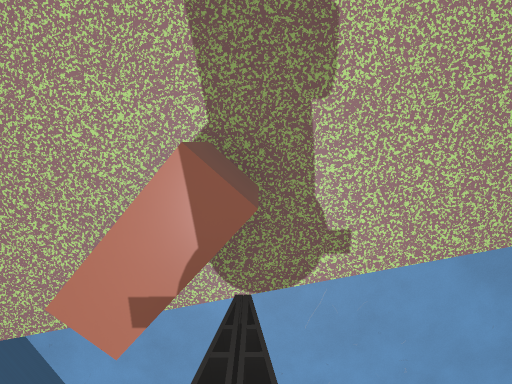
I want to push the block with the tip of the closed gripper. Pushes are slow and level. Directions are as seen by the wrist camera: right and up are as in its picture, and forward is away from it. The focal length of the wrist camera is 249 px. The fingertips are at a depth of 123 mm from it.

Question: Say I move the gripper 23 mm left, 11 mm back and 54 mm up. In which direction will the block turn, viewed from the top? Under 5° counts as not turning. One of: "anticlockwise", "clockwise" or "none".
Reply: anticlockwise
